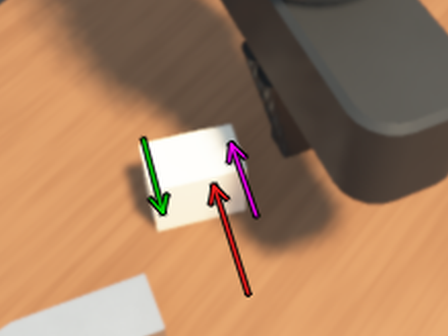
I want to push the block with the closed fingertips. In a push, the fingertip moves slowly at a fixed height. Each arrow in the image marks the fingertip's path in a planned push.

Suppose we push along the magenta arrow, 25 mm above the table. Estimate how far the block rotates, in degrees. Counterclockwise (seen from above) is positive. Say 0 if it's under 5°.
54
